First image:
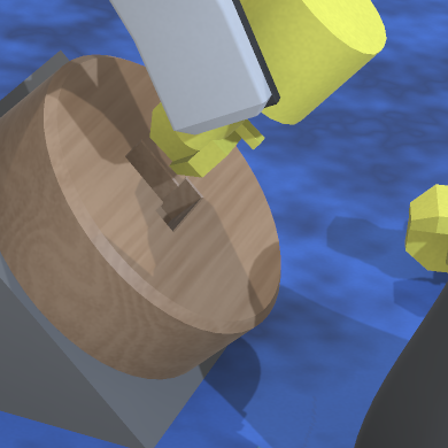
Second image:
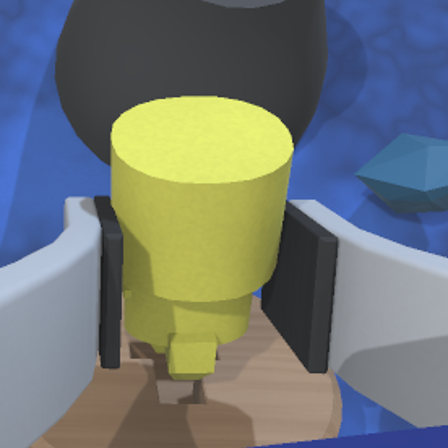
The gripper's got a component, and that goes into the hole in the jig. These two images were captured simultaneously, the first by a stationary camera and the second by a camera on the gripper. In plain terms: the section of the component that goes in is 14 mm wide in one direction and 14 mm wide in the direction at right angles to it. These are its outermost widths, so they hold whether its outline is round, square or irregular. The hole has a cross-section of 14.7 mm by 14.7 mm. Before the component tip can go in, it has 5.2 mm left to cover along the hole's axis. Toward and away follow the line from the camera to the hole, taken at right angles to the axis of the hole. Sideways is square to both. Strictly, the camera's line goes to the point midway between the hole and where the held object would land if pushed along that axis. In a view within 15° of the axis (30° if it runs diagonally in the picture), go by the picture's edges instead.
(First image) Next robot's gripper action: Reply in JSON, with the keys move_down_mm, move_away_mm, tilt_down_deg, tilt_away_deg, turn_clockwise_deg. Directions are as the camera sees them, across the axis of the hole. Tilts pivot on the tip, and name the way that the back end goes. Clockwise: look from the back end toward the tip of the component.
{"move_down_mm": 3.5, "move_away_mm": 0.3, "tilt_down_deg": 4, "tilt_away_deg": -2, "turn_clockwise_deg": 0}
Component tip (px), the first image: (168, 149)
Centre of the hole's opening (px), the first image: (161, 181)
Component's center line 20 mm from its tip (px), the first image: (246, 78)
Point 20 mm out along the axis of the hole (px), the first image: (242, 120)
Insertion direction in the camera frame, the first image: [-0.68, 0.49, 0.55]
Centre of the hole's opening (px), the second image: (177, 370)
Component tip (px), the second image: (182, 361)
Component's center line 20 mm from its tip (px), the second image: (190, 263)
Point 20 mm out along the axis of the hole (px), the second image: (188, 272)
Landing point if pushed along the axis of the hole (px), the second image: (179, 385)
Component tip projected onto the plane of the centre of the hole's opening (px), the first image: (148, 165)
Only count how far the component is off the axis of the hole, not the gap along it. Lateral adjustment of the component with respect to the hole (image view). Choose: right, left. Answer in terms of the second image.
Left
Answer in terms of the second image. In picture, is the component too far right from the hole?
Yes
